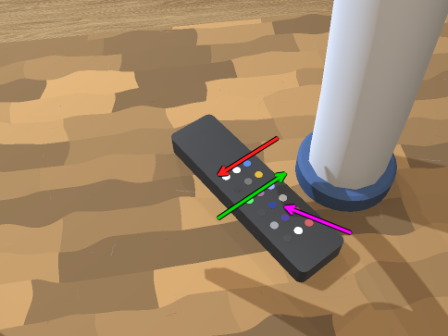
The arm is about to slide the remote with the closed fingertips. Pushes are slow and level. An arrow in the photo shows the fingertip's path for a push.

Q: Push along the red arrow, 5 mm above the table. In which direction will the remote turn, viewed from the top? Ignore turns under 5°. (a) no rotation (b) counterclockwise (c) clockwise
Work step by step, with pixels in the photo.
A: The push goes from [277, 138] to [219, 174].
In the photo, it goes mostly left.
The center of mass is at [250, 190].
The push's line passes above the center of mass.
Pushing left, above the center of mass, turns it counterclockwise.
Answer: b
